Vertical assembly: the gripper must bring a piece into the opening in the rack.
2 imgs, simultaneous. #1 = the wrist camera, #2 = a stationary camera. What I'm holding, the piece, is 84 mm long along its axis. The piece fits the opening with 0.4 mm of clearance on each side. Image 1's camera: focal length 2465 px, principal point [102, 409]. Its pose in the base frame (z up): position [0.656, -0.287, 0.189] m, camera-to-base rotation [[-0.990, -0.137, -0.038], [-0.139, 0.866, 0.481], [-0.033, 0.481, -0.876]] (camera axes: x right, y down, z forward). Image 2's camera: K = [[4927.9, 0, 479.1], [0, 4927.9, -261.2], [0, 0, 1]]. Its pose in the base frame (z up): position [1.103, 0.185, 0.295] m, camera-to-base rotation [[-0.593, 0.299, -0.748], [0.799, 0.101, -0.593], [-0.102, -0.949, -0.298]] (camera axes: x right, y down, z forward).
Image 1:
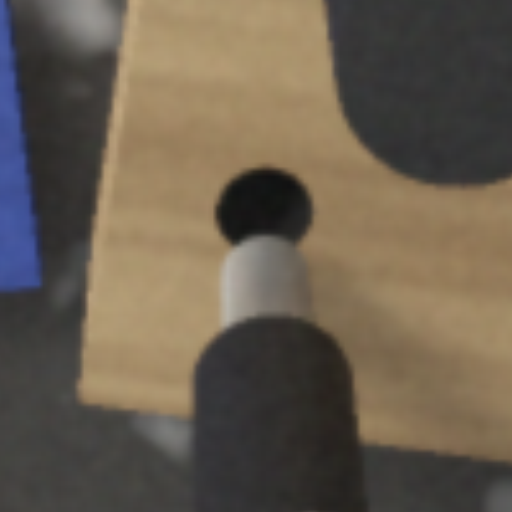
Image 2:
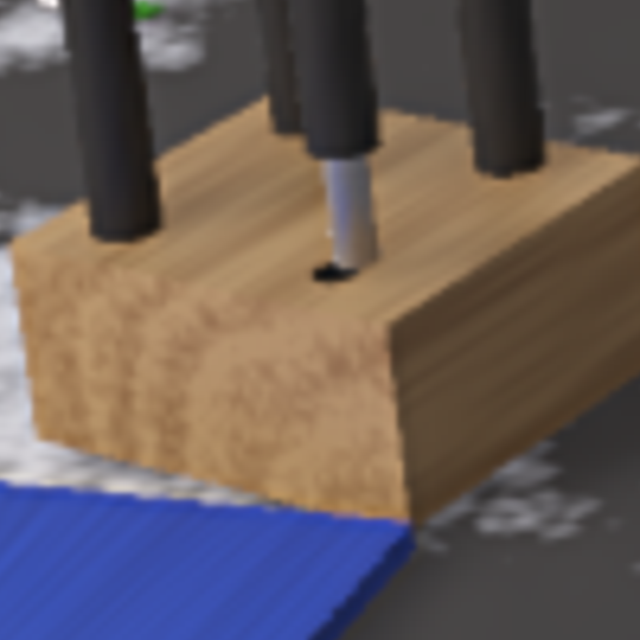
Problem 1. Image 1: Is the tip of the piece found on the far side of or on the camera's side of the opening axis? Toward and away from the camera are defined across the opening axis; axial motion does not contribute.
far side

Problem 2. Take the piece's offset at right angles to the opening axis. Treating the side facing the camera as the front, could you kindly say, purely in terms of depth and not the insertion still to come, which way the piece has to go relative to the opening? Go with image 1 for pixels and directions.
Toward the front
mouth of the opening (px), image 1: [264, 212]
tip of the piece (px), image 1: [265, 274]
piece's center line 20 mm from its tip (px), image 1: [273, 411]
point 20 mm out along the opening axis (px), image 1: [272, 342]
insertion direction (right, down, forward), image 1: [0.03, -0.48, 0.88]
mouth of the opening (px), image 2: [334, 272]
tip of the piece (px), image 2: [357, 260]
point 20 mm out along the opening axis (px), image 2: [318, 135]
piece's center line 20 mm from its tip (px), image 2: [341, 122]
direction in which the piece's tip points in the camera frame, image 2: [0.10, 0.95, 0.30]
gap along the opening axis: 2.2 mm
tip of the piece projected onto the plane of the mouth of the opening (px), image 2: [359, 275]
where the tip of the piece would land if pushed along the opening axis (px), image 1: [264, 260]

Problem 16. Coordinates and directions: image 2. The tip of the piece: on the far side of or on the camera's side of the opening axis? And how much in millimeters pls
1.9 mm to the camera's side

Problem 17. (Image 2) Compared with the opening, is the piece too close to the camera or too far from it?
Too close
